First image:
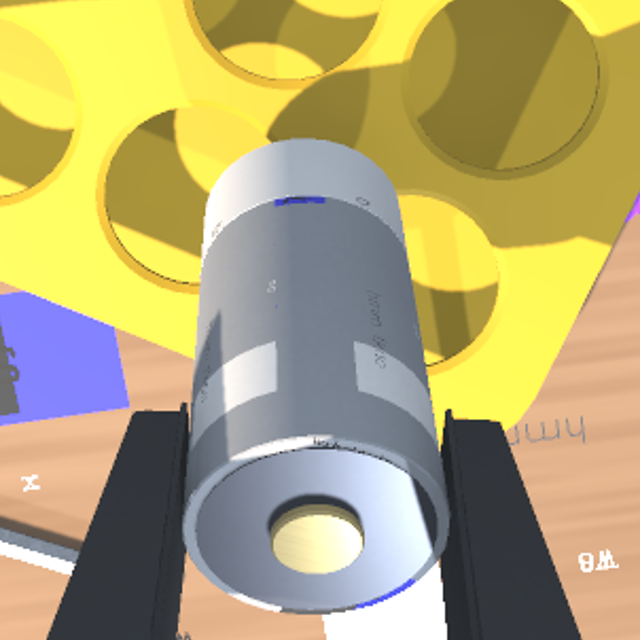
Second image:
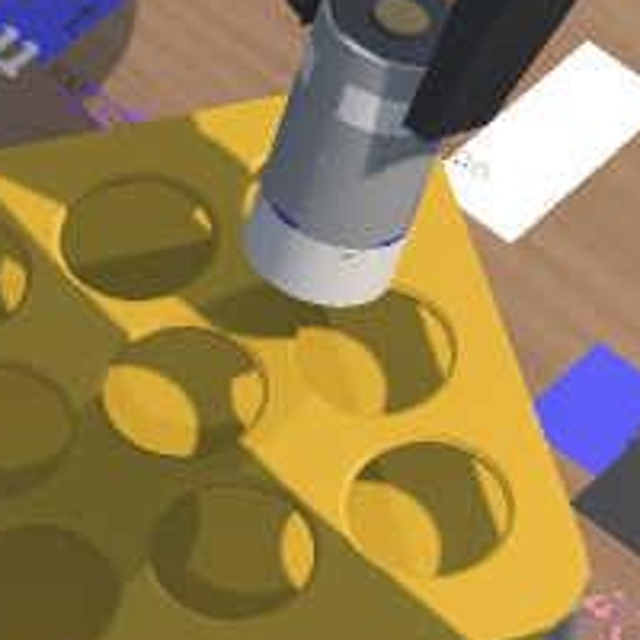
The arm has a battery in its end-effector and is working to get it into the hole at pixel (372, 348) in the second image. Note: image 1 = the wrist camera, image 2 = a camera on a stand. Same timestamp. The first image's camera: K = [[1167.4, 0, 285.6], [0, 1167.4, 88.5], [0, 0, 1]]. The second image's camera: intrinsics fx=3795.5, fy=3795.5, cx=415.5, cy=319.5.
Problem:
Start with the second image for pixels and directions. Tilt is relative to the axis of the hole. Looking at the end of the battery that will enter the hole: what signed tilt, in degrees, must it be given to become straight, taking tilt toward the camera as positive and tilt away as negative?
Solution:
-14°
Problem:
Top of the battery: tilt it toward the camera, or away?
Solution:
Toward
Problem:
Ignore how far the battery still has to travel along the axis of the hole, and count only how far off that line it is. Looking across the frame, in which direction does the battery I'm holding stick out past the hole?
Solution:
To the left.
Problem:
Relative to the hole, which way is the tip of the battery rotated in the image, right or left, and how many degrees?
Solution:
Left, 14 degrees
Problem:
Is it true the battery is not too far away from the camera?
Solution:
No
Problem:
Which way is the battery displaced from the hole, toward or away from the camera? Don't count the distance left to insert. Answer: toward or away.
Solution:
away
